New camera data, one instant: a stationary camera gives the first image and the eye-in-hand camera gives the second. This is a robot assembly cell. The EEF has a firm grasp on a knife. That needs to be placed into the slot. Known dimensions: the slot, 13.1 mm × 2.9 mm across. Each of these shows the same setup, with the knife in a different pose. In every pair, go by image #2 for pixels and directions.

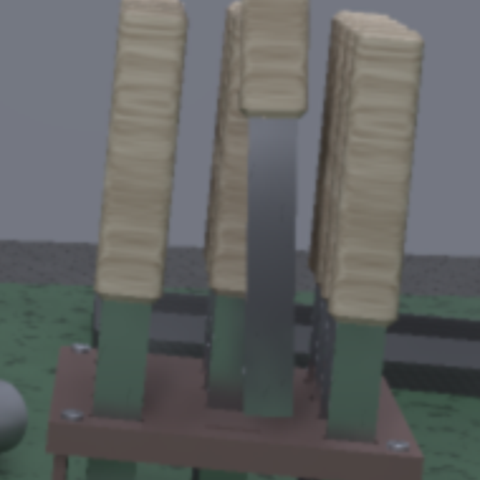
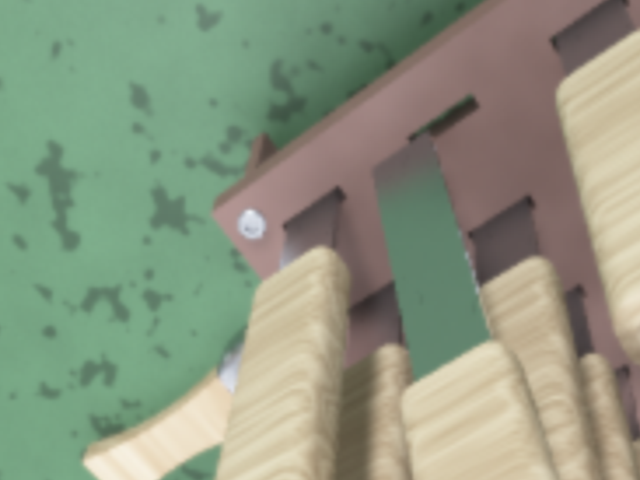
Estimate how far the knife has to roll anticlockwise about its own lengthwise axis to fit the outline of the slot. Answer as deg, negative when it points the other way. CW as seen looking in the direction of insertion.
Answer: 2
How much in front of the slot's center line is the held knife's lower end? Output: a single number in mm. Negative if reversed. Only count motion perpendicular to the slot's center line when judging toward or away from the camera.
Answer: -2.9
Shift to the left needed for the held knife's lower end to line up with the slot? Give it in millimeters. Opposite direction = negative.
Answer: -7.5
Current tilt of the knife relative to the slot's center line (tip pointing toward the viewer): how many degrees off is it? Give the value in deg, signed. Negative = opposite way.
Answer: 3
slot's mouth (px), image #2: (443, 122)

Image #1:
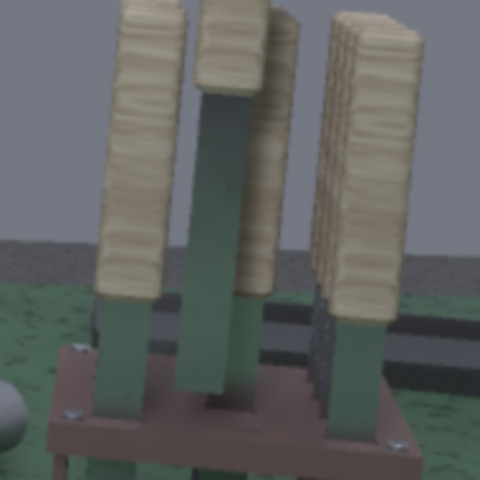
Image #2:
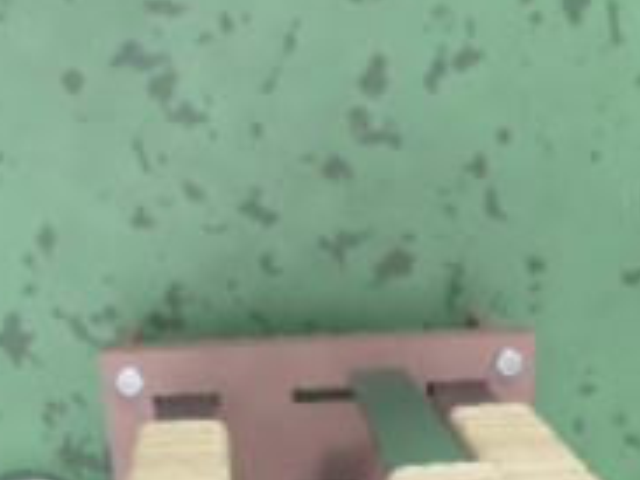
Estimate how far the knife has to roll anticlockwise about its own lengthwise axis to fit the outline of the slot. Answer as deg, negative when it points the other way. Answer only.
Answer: -1
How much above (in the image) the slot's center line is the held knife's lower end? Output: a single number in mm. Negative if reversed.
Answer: 6.8
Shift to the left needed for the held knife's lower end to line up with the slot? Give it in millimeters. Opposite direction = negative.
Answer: 9.2
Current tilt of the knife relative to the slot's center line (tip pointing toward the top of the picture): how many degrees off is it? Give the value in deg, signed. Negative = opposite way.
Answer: 0
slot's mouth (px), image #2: (323, 394)

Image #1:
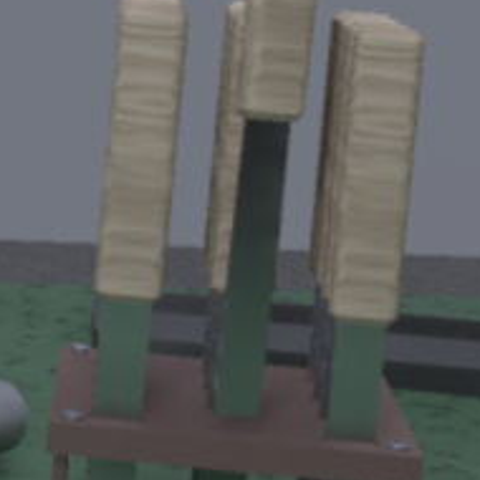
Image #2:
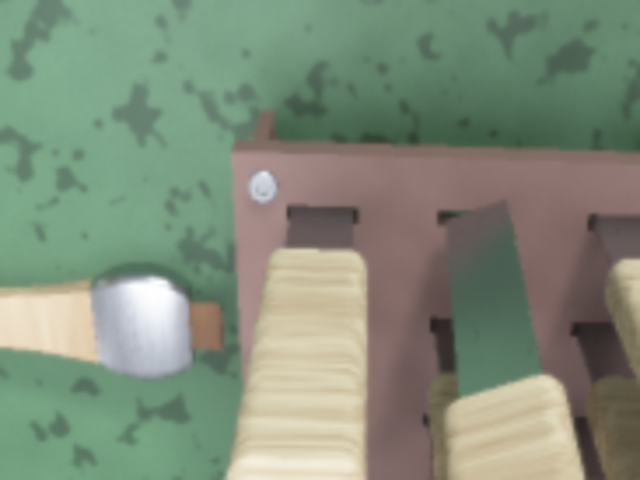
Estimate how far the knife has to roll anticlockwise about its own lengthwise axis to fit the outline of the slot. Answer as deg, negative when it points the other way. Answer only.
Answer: -21
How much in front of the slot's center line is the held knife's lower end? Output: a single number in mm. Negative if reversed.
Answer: 2.5
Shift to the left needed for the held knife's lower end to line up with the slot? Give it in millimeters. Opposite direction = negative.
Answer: 0.9
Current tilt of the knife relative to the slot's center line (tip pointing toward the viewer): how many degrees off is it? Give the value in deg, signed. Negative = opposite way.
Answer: 2
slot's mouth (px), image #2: (473, 218)

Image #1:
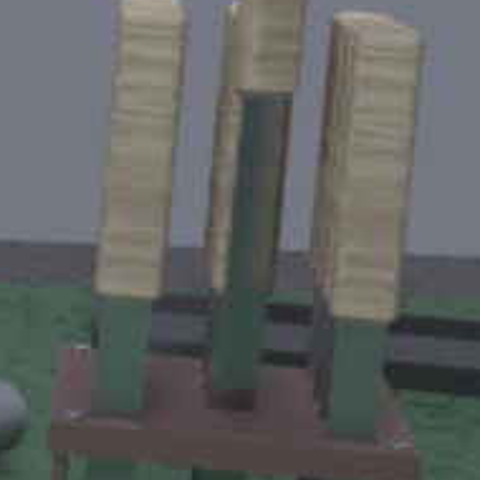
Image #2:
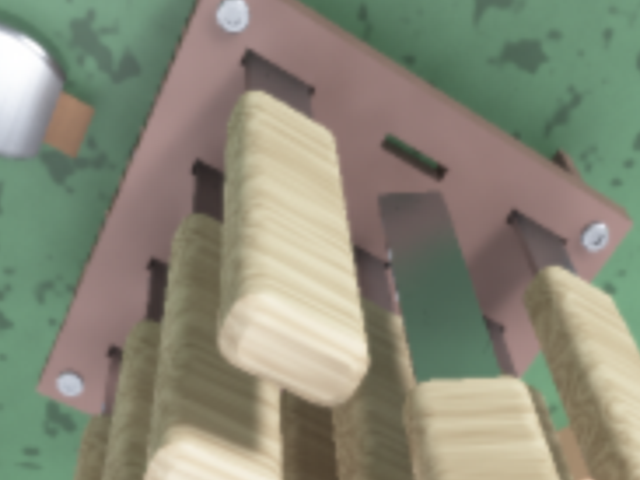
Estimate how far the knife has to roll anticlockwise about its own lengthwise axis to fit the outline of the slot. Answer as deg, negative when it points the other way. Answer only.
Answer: -31
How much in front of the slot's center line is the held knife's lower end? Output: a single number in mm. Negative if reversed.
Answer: -2.4
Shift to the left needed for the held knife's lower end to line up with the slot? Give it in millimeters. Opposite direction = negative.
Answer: -2.7
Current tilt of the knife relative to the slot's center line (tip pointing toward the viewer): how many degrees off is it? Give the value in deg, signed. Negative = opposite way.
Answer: 0
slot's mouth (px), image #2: (414, 158)

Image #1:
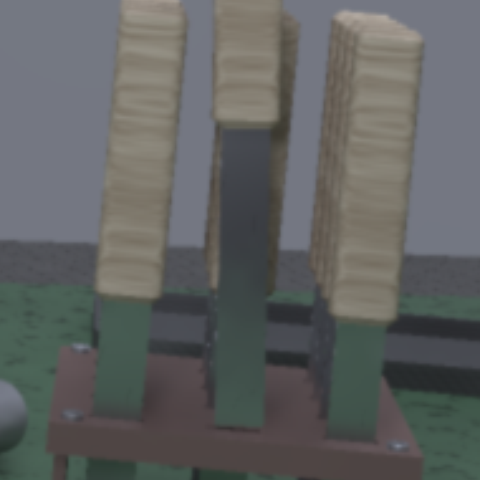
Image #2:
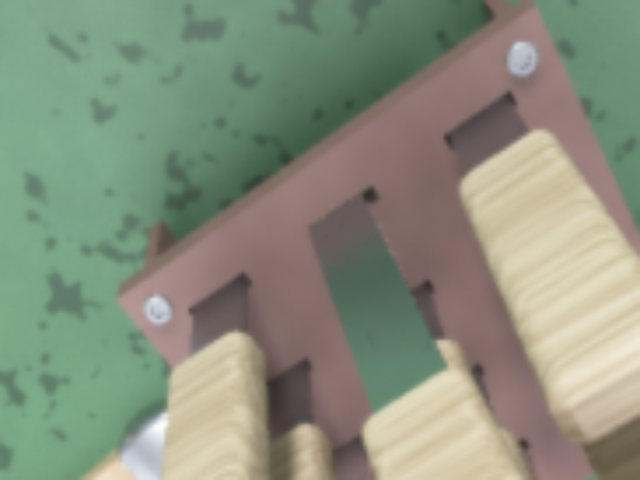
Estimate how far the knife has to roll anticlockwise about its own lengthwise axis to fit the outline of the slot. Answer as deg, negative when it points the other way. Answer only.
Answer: 1
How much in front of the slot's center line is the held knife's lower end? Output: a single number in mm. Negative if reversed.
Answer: 0.7
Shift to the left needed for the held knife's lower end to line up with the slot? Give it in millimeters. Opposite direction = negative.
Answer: -1.6
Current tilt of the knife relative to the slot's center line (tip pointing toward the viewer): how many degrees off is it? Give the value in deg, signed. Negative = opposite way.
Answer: 2
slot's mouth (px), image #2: (344, 212)

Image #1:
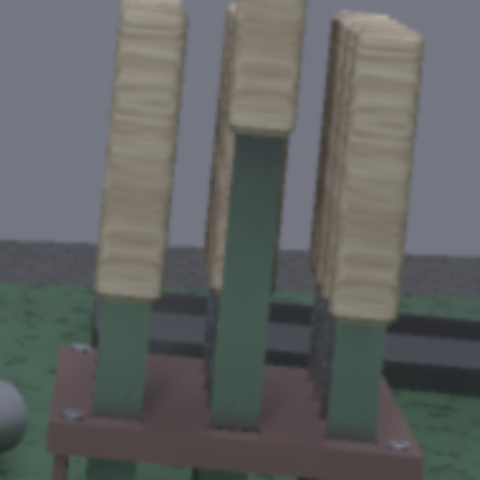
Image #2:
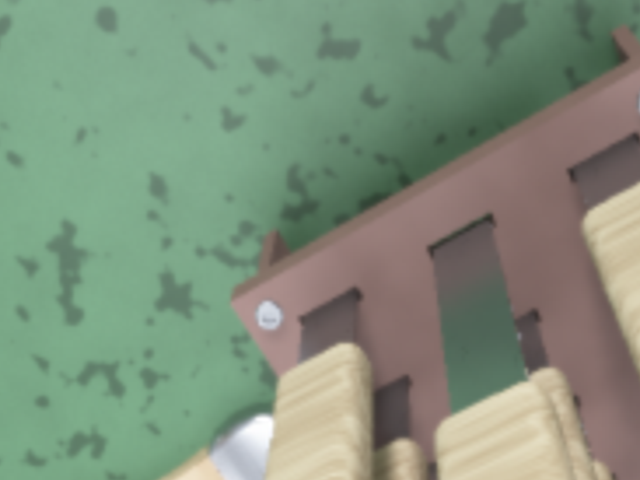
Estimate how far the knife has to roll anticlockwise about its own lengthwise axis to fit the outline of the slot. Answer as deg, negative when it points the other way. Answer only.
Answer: 0
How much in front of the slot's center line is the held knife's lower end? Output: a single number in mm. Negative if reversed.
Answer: 0.1
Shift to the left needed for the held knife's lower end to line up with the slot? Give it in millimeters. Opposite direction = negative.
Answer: -0.1
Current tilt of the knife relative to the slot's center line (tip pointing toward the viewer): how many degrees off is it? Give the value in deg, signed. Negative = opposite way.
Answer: 0
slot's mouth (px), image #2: (461, 236)
